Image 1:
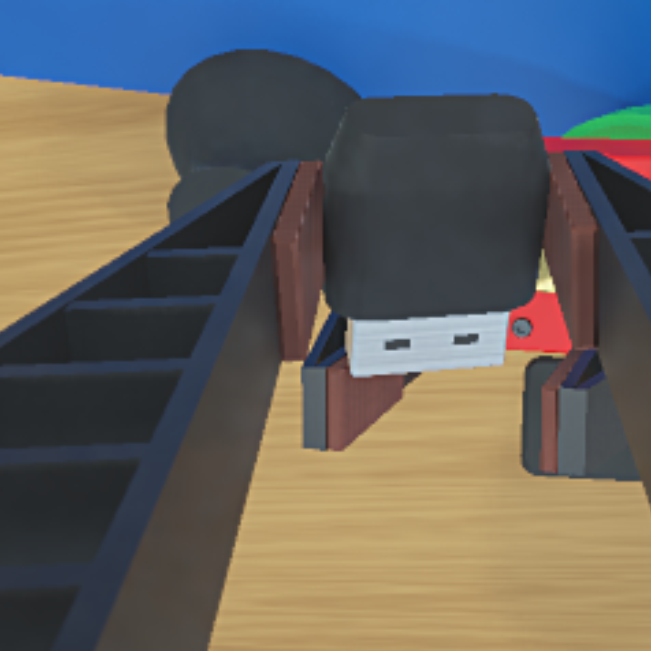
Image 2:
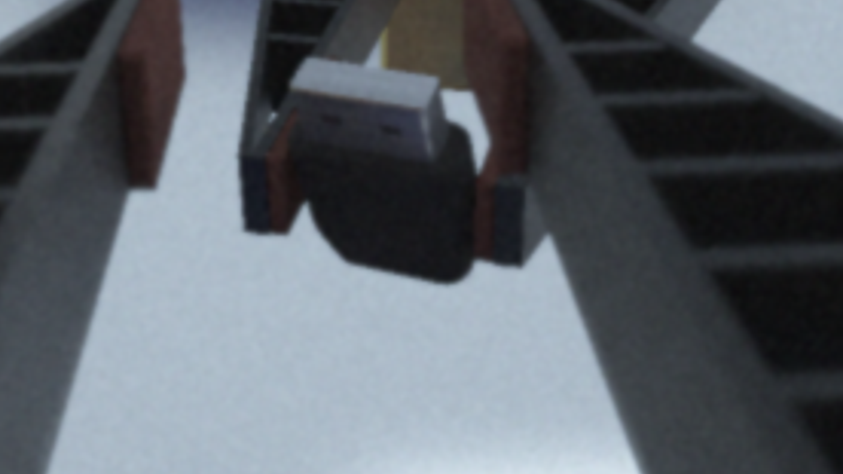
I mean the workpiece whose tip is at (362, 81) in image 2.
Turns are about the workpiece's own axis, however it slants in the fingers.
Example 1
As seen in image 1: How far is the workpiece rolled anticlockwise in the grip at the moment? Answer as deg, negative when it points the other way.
+10
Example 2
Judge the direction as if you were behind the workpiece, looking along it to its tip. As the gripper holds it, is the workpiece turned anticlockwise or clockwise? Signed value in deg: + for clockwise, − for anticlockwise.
-10
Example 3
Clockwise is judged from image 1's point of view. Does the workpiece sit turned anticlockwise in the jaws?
Yes
